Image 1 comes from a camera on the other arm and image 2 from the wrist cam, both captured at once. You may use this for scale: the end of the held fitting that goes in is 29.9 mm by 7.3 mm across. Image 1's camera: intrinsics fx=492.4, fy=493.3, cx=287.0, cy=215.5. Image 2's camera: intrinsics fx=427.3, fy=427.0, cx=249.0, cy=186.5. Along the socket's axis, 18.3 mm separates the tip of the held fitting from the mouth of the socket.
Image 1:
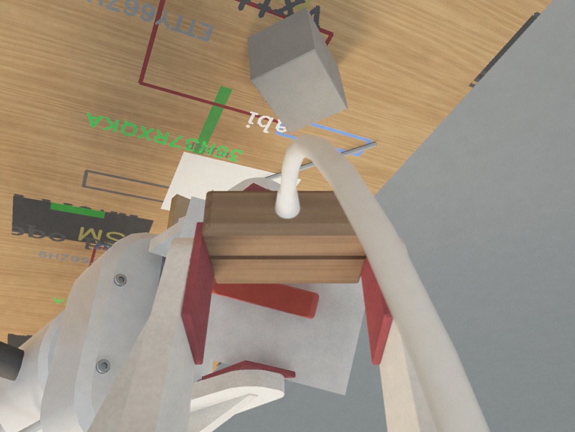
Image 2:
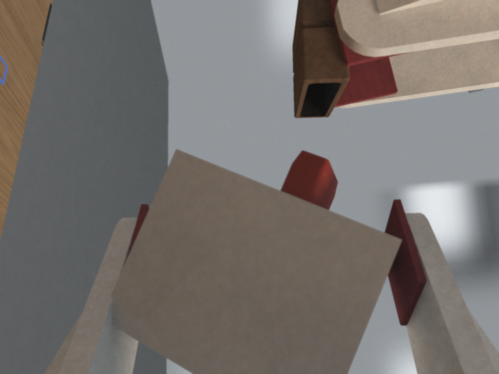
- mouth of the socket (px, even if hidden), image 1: [287, 263]
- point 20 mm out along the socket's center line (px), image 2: [320, 177]
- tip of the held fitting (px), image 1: [263, 293]
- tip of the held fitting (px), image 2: [321, 167]
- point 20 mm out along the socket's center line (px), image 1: [287, 297]
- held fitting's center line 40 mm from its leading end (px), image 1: [270, 291]
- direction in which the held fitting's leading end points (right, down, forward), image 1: [-0.01, -0.14, -0.99]
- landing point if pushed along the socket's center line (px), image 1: [260, 262]

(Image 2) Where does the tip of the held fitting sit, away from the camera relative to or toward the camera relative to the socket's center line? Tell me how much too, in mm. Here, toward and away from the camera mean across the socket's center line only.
toward, 6.4 mm

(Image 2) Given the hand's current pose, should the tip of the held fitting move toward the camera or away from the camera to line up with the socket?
away

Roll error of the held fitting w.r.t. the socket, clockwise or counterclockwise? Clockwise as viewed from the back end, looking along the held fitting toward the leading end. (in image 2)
counterclockwise
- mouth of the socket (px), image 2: [318, 102]
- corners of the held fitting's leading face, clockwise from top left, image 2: [301, 149], [328, 159], [338, 182], [316, 174]

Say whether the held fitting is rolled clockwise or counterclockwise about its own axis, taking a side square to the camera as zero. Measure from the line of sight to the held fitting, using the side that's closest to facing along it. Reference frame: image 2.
counterclockwise
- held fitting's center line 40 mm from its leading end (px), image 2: [256, 321]

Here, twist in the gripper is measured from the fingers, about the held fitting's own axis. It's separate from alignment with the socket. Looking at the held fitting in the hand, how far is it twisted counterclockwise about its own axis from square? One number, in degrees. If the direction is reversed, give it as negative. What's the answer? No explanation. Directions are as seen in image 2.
14
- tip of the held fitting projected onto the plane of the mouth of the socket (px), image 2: [319, 94]

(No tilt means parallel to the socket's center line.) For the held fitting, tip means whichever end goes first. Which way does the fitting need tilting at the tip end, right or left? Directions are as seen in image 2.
Left

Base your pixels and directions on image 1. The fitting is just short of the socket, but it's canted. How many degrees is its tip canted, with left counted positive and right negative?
+2°

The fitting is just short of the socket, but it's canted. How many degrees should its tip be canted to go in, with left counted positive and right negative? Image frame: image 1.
-2°
